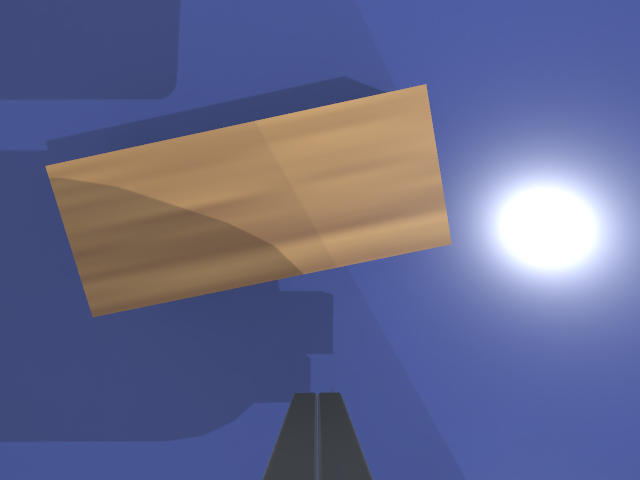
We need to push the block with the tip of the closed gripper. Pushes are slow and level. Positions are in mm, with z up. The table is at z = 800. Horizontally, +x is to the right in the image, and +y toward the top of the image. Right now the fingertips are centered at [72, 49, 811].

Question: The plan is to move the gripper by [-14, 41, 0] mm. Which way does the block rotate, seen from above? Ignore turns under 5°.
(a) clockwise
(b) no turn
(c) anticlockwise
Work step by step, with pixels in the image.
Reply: The push goes from [317, 414] to [242, 212].
In the image, it goes mostly up.
The center of mass is at [260, 198].
The push's line passes left of the center of mass.
Pushing up, left of the center of mass, turns it clockwise.
Answer: a

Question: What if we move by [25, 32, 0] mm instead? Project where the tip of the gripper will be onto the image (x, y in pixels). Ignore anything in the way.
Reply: [450, 261]
